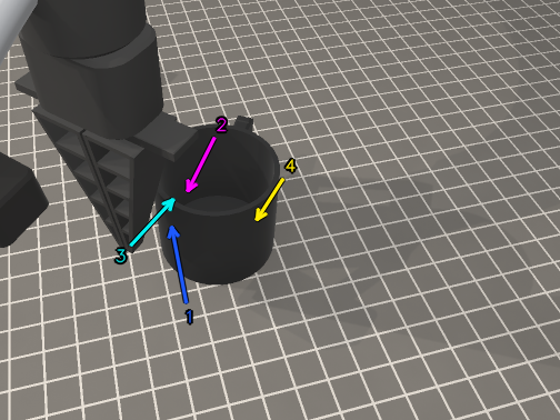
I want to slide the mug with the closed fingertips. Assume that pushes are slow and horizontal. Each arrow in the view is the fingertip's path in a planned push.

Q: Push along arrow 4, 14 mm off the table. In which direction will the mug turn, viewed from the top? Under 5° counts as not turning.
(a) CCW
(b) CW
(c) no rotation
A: b
